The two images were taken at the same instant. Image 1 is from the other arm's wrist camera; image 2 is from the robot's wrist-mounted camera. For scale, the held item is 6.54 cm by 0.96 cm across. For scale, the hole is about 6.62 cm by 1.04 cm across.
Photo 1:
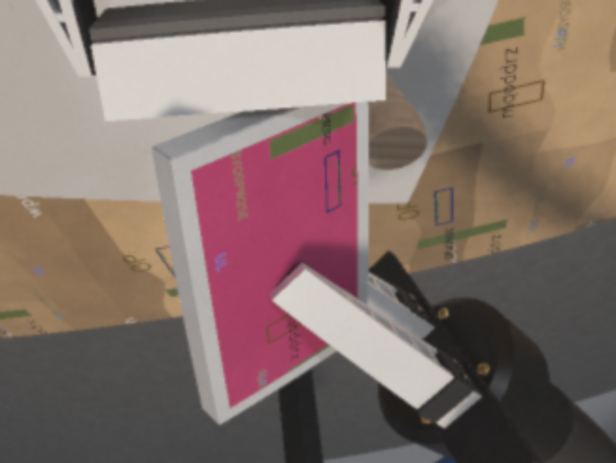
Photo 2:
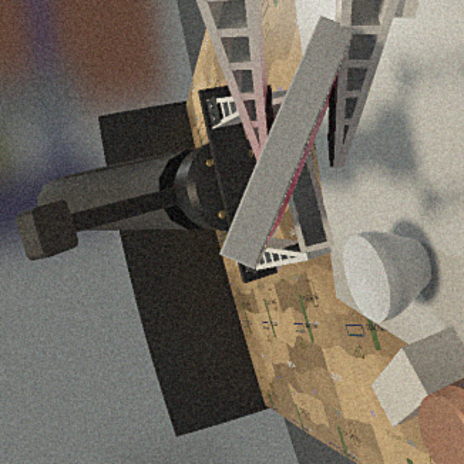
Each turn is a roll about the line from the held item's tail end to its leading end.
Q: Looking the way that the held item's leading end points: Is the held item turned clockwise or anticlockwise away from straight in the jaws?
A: clockwise

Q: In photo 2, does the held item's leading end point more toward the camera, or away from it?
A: away

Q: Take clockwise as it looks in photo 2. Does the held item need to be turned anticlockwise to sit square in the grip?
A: yes

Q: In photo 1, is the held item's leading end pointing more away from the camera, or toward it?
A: toward
